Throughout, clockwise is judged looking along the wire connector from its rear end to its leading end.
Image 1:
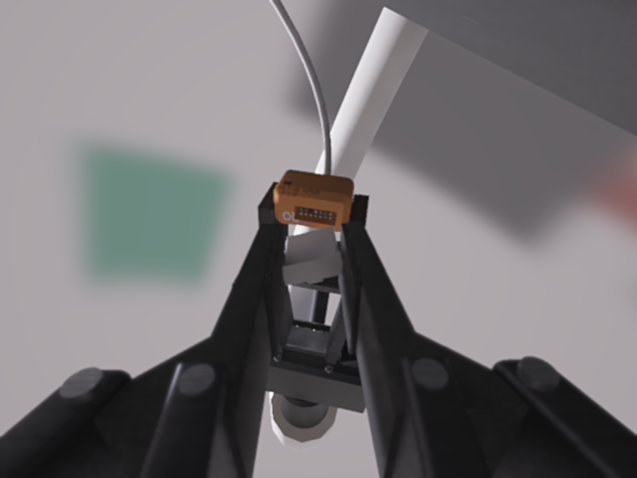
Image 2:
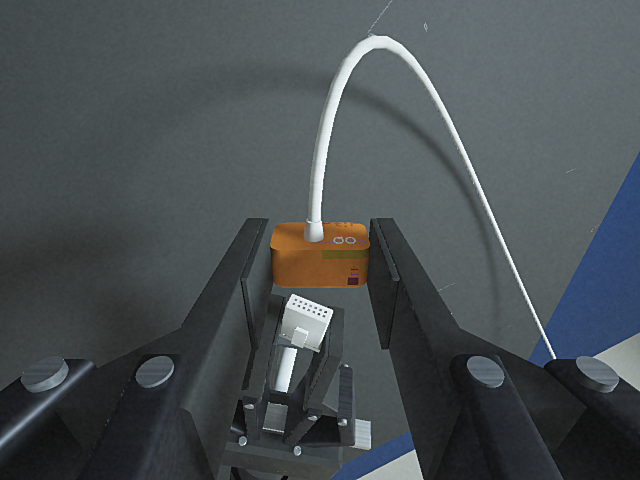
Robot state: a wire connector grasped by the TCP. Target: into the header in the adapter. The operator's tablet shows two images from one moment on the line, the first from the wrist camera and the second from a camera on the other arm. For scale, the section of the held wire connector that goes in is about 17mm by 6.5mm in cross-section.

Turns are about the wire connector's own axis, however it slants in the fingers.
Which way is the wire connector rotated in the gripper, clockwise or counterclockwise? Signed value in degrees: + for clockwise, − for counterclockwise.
-13

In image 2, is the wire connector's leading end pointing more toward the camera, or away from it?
toward
